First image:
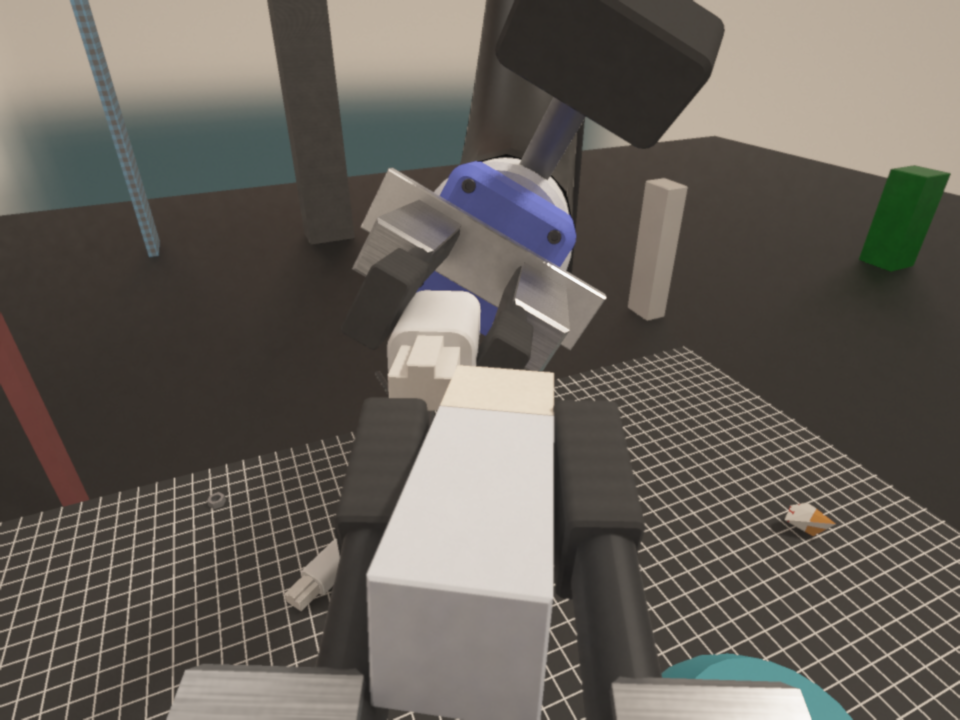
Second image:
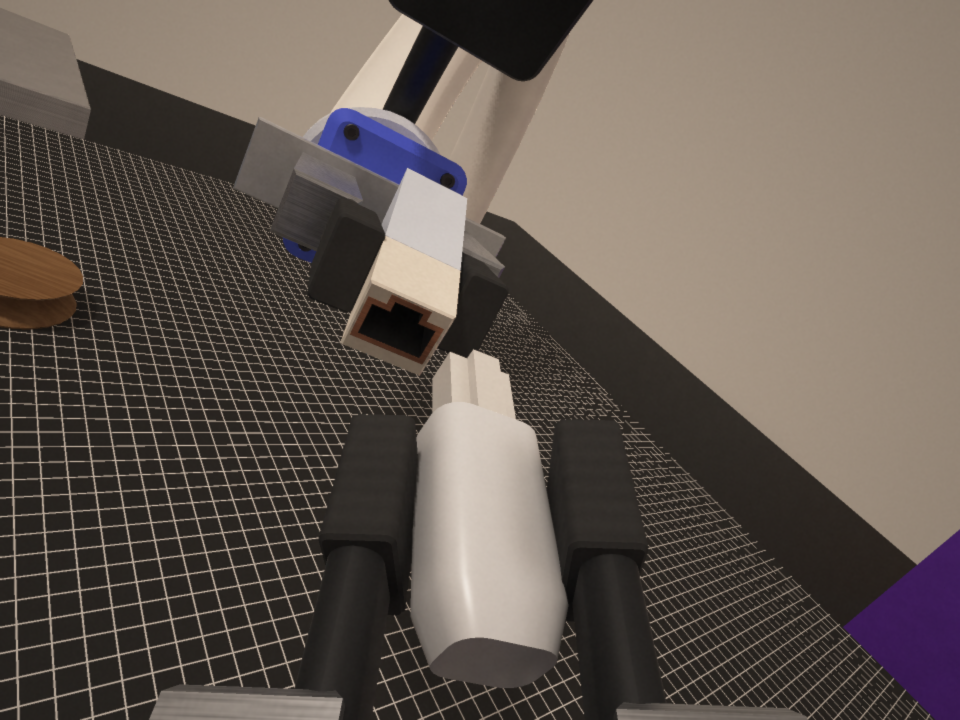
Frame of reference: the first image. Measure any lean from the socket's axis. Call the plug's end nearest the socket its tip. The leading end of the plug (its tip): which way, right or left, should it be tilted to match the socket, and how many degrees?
Left, 5°

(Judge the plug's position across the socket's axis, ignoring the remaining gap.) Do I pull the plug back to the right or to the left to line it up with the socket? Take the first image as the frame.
right
